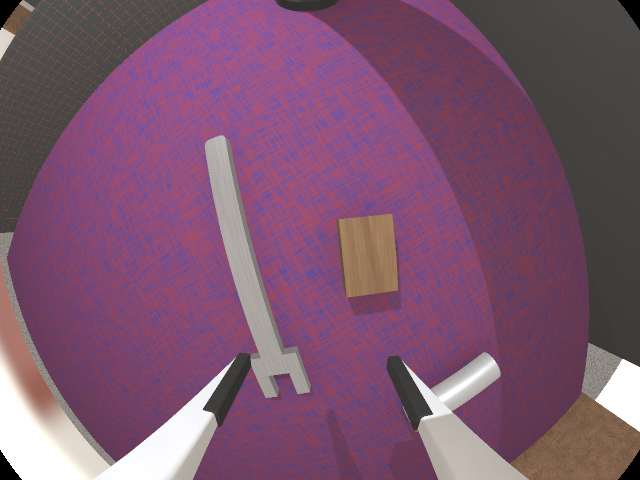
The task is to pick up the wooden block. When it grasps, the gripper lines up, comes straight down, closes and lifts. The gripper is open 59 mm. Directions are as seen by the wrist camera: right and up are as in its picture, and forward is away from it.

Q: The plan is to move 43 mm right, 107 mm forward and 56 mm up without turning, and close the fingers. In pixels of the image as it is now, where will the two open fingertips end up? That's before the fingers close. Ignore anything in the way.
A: [335, 235] and [402, 236]

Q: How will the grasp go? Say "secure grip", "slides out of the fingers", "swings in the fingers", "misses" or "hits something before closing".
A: secure grip

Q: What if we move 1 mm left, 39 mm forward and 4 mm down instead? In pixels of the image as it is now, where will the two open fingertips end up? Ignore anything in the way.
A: [267, 335] and [367, 337]

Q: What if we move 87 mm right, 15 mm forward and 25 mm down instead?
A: [424, 380] and [502, 362]

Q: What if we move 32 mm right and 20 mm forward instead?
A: [323, 343] and [432, 338]

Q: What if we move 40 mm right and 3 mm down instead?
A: [344, 367] and [463, 355]

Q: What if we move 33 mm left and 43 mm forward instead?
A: [219, 322] and [312, 329]

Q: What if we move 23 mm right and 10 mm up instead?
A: [302, 342] and [436, 336]

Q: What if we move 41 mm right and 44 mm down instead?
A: [342, 432] and [448, 417]

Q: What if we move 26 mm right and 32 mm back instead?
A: [308, 411] and [477, 391]
